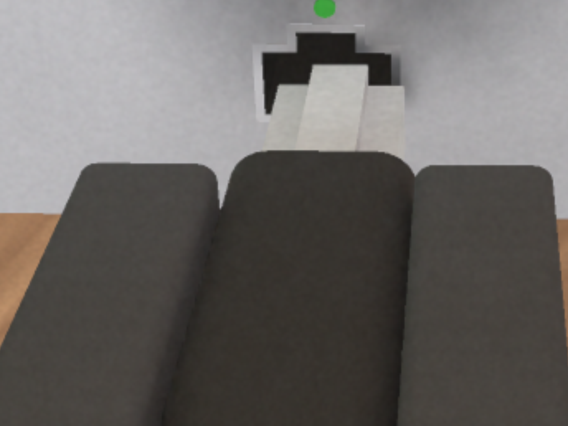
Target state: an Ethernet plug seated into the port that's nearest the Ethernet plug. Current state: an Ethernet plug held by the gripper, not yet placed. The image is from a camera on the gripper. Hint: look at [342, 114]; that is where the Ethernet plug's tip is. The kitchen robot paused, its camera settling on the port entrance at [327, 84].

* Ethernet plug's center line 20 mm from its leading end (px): [319, 254]
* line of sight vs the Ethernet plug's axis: 34 degrees
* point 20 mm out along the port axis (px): [305, 225]
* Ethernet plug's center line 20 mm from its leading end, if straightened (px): [323, 262]
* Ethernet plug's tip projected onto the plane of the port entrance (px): [345, 98]
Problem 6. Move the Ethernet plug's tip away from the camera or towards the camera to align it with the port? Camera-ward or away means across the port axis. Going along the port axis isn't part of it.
towards
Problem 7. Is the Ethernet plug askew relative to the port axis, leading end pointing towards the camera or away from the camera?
away
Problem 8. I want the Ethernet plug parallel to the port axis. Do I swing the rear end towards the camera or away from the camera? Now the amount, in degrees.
2 degrees away
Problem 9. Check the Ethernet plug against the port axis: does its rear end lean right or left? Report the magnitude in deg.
1 degree left
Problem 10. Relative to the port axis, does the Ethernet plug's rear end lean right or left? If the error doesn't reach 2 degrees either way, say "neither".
neither
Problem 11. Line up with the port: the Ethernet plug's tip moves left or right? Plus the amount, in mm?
2 mm left
